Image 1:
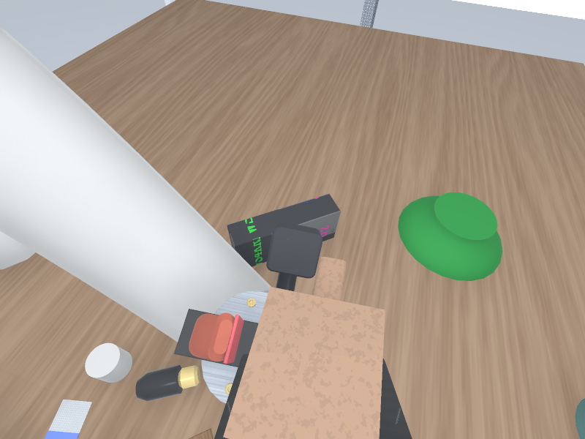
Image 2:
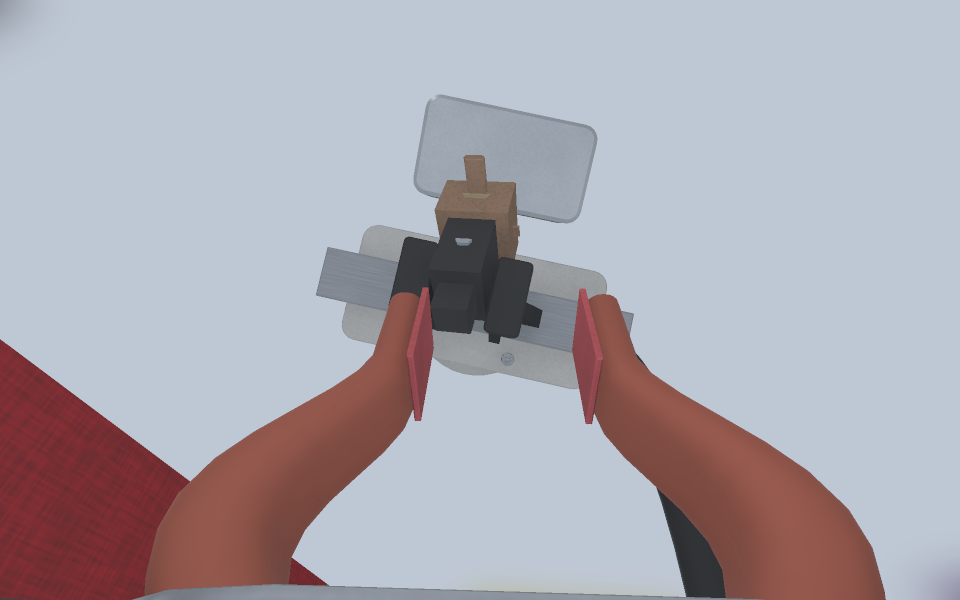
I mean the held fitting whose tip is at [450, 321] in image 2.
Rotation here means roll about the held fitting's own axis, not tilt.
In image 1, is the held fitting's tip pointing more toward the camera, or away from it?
away

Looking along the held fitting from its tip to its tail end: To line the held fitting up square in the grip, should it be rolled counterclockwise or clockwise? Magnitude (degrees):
clockwise, 12 deg
